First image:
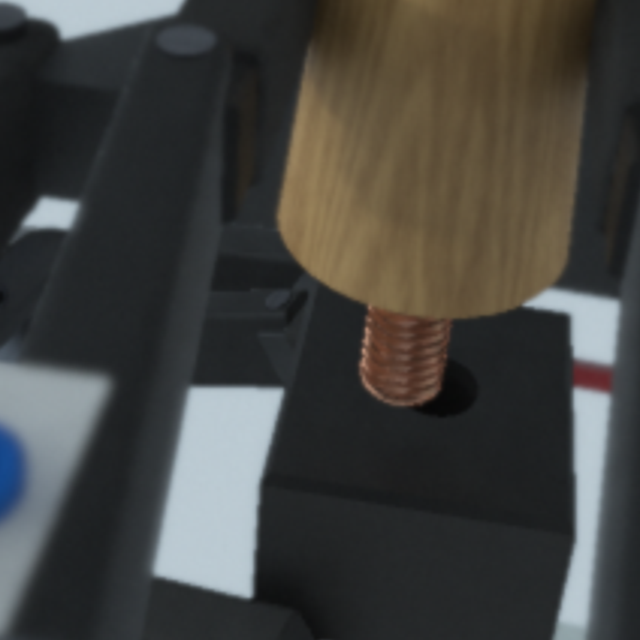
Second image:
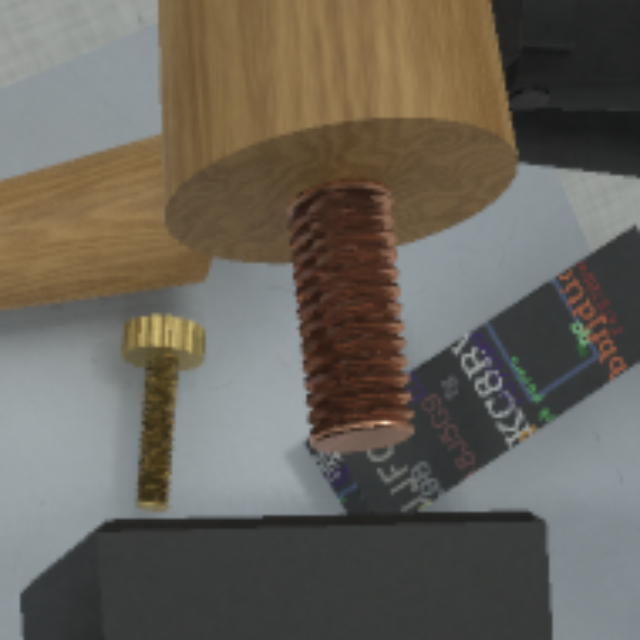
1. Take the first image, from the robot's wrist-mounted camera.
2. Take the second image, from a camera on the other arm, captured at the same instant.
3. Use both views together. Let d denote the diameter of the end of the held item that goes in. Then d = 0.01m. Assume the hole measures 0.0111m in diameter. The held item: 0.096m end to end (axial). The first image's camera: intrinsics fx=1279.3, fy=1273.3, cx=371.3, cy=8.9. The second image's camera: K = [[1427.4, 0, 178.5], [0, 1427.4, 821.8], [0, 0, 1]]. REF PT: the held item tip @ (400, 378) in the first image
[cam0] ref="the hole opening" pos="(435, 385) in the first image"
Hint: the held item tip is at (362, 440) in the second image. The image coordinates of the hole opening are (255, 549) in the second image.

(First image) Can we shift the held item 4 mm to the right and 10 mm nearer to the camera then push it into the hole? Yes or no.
No. That move goes the wrong way. Shift the held item 4 mm to the right and 10 mm further from the camera. Then push it straight in.
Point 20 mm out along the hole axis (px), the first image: (453, 261)
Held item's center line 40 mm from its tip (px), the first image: (443, 85)
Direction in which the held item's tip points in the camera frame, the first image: [-0.10, 0.90, 0.42]
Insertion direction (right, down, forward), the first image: [-0.09, 0.89, 0.45]
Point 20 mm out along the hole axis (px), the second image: (241, 335)
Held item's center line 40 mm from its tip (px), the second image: (319, 2)
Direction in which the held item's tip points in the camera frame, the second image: [0.10, 0.99, 0.04]
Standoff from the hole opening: 9 mm
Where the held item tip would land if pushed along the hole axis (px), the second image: (368, 539)
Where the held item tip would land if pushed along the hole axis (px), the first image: (393, 434)

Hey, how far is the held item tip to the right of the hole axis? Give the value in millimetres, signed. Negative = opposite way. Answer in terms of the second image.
11

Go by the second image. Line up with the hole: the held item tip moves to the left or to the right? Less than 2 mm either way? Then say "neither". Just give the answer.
Left
